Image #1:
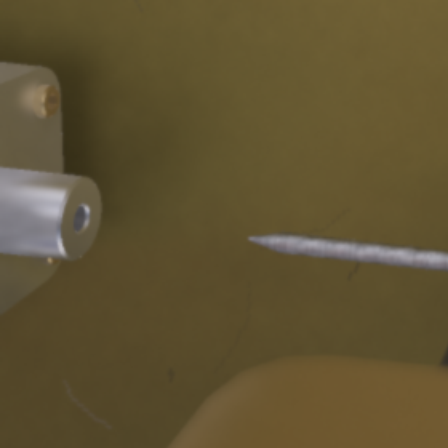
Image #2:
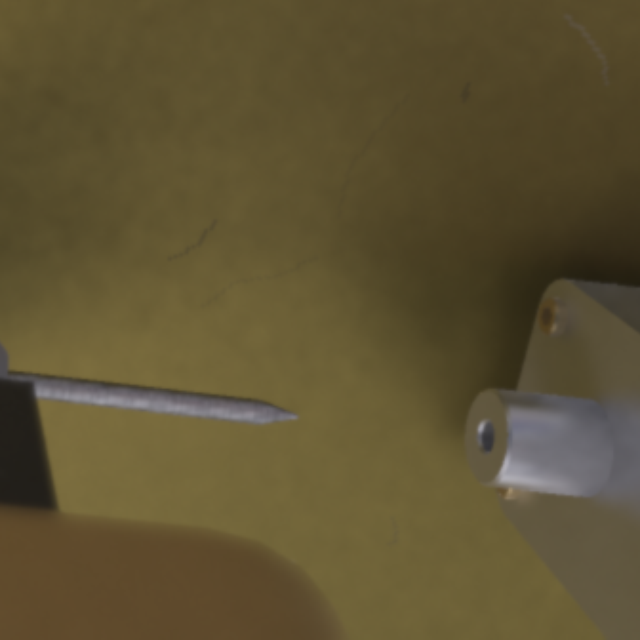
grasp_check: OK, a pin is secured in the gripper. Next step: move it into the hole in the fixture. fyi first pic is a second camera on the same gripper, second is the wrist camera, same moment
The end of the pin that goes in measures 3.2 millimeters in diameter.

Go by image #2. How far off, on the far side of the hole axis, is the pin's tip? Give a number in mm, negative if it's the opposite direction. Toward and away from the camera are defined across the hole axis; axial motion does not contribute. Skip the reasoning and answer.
-0.3
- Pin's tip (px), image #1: (249, 238)
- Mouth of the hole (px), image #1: (81, 218)
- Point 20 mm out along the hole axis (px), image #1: (215, 233)
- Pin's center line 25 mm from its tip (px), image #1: (414, 257)
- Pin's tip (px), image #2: (297, 416)
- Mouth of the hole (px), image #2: (485, 436)
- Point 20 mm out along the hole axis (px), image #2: (335, 420)
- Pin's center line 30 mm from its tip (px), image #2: (68, 389)
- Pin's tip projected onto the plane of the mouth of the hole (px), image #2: (486, 437)
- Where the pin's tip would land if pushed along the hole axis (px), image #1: (80, 219)
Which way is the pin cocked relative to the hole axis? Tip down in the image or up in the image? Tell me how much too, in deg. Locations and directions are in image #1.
0°
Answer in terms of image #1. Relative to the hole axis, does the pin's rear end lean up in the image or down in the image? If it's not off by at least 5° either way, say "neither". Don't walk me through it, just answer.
neither
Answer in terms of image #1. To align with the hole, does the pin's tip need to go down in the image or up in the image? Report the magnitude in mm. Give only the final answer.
Up, 0.2 mm
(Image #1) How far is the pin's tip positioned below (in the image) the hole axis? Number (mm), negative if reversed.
+0.2
